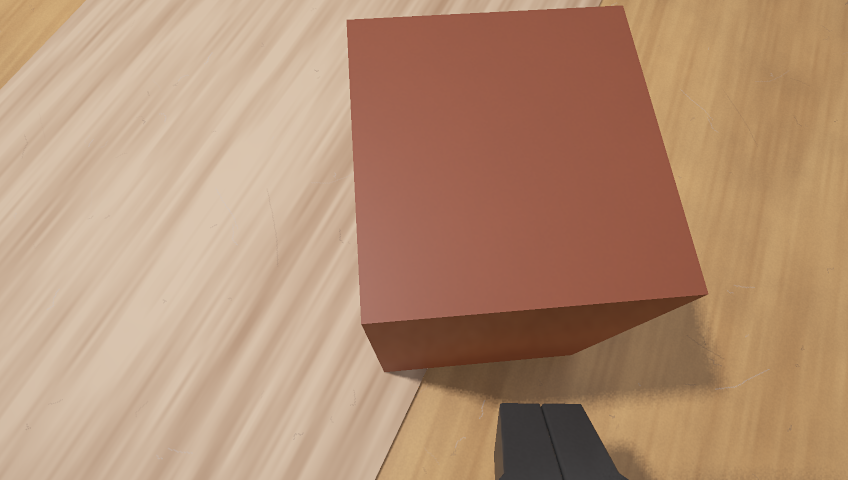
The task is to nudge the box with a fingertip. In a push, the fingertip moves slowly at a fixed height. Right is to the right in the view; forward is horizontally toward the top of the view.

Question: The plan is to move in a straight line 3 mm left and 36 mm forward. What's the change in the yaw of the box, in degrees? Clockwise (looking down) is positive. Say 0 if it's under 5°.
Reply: 0

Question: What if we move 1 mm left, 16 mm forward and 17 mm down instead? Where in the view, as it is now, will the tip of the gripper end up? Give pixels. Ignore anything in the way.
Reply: (513, 369)

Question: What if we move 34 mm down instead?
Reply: (510, 429)

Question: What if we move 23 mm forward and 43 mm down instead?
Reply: (501, 356)
